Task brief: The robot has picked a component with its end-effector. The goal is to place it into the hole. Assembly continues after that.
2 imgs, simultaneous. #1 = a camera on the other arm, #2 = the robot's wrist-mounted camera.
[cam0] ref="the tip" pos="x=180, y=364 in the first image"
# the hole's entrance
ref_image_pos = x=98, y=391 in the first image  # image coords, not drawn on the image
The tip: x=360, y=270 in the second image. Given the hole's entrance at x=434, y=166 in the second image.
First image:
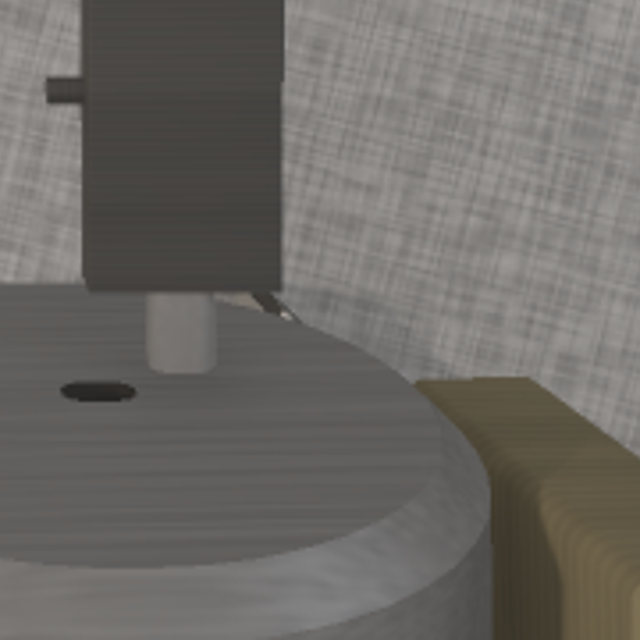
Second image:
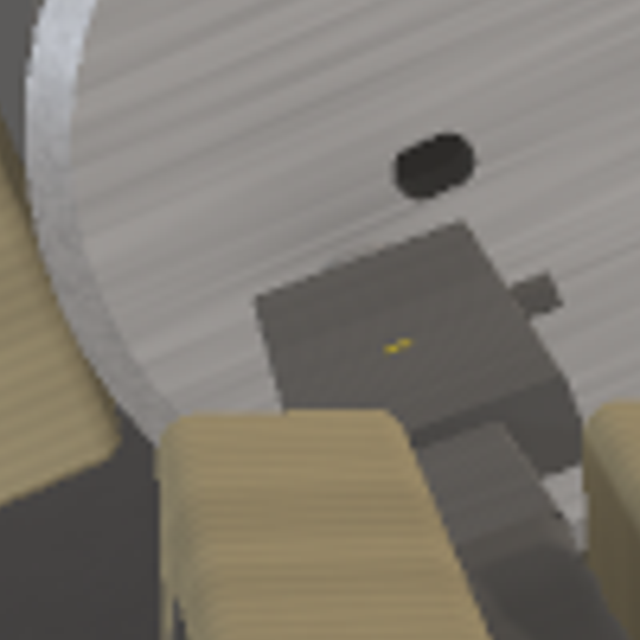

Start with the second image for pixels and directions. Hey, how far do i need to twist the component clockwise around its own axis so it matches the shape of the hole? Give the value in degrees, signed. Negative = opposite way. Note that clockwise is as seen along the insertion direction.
-3

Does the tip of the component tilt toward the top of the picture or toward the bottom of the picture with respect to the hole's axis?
Down

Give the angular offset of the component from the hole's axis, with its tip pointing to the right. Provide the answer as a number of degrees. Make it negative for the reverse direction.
1

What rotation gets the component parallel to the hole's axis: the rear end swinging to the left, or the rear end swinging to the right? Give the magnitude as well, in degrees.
1° right

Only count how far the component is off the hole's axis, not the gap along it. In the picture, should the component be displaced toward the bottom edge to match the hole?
No
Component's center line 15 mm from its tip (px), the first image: x=180, y=129
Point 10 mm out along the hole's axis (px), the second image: x=460, y=209
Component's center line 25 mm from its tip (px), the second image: x=412, y=387
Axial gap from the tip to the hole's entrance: 0.2 mm
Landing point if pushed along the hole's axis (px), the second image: x=360, y=269
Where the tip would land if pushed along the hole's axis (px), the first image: x=180, y=368
